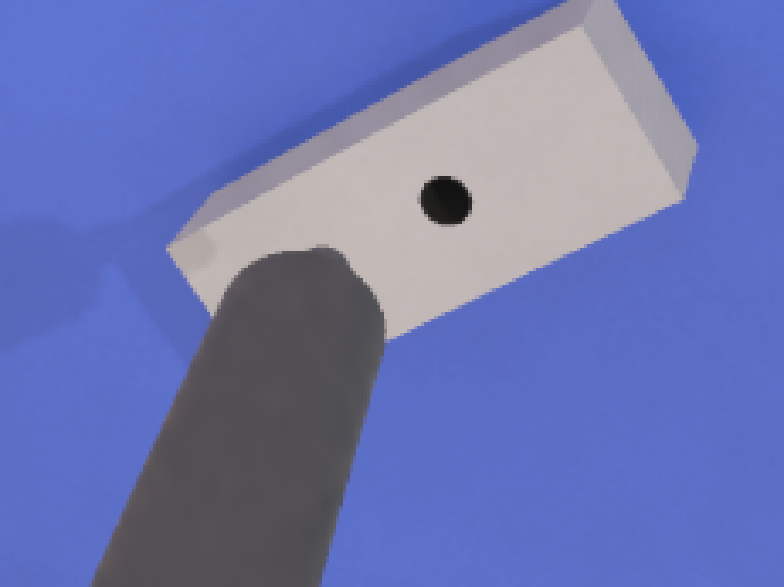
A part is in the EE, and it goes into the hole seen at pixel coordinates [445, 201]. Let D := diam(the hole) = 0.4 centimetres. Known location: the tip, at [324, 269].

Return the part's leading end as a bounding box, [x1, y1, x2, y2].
[298, 245, 350, 292]
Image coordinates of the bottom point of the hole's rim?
[447, 226]
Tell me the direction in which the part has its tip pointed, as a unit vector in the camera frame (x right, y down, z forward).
[-0.05, -0.47, 0.88]
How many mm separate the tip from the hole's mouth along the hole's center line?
15 mm
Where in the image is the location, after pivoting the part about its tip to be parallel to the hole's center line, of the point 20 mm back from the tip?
[227, 420]
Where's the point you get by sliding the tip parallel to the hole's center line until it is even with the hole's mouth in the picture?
[382, 181]
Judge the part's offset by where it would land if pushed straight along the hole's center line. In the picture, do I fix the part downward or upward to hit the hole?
Fix it downward in the picture.
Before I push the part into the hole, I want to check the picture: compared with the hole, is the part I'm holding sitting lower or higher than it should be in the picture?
higher
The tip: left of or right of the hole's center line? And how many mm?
5 mm left
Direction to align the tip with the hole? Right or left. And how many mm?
5 mm right
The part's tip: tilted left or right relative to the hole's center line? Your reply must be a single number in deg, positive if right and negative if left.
-7
